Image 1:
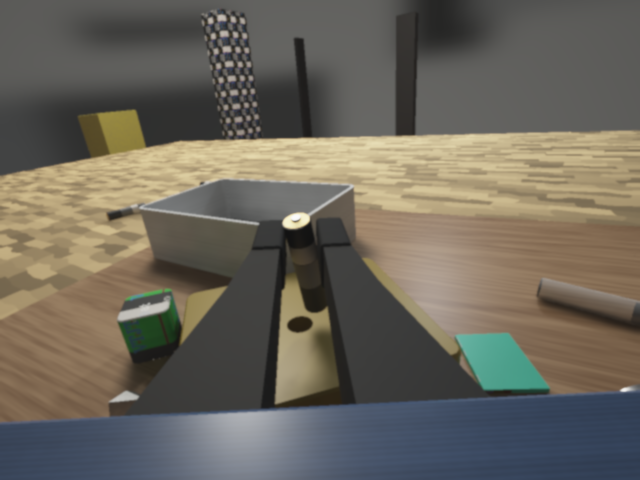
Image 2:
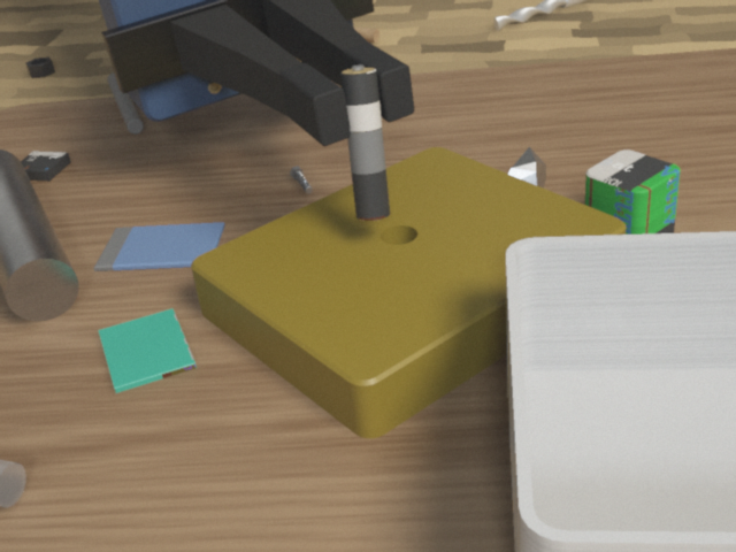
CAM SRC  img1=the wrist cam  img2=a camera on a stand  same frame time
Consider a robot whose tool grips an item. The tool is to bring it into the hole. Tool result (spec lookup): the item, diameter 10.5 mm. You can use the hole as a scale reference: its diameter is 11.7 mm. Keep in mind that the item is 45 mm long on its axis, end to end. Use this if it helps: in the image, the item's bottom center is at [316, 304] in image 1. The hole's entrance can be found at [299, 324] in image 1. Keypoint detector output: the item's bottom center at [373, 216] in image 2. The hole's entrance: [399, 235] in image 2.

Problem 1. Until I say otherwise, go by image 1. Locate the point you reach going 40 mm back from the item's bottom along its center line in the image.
[298, 229]

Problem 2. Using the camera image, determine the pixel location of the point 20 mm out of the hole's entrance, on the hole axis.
[295, 285]

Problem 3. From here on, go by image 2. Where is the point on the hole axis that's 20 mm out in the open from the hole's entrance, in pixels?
[394, 178]

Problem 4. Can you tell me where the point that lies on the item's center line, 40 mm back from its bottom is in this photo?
[359, 84]

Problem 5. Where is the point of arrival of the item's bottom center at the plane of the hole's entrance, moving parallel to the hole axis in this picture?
[376, 243]

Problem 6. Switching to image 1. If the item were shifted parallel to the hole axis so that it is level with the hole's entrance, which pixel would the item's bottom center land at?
[318, 322]

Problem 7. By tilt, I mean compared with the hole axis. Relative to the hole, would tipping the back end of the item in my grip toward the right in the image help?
Yes

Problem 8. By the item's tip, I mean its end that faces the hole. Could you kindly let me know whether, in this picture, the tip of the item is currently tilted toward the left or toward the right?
The tip is tilted toward the right.

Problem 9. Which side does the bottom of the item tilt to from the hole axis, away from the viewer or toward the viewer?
Away

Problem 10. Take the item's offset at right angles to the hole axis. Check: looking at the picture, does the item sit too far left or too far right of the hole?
Too far right

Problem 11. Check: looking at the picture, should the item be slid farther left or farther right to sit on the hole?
Farther left

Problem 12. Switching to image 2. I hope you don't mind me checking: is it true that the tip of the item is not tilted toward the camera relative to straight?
No

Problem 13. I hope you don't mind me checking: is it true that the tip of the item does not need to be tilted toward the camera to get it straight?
Yes
